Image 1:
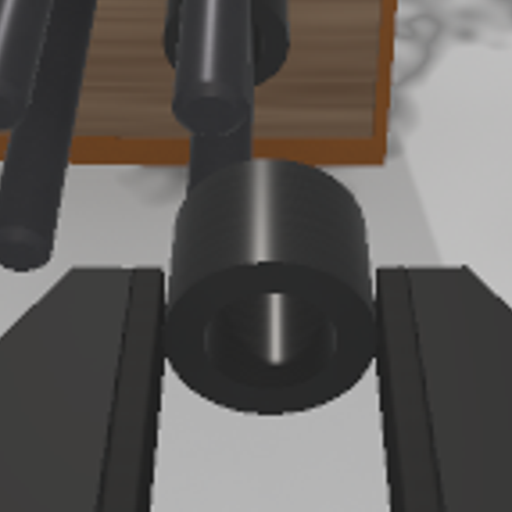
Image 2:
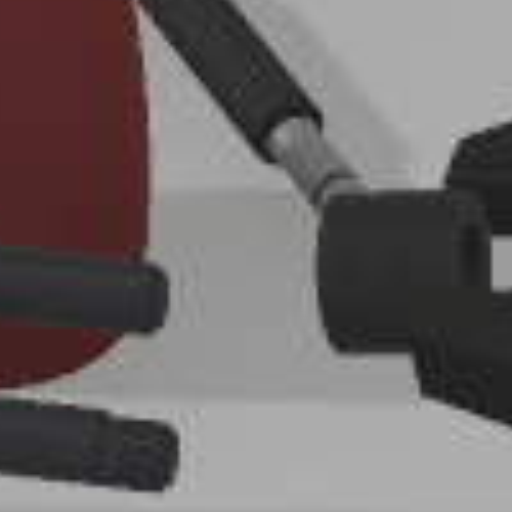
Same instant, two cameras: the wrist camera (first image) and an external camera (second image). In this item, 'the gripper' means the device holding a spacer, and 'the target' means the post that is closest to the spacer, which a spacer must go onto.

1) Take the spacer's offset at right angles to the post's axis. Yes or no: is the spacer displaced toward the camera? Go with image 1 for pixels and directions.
Yes
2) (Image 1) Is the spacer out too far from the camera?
No
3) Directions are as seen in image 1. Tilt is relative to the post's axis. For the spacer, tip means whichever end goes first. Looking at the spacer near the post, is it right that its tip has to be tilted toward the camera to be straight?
Yes
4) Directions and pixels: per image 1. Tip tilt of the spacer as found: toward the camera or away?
As found, the tip is tilted 10° away from the camera.
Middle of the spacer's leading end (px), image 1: (270, 234)
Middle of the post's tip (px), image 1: (209, 116)
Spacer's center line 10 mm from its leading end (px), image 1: (270, 312)
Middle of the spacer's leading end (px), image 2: (337, 274)
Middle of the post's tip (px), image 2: (164, 301)
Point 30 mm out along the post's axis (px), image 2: (471, 337)
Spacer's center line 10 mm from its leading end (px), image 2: (438, 271)
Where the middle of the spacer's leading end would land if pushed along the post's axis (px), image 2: (176, 255)
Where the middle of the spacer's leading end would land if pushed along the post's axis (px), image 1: (270, 107)
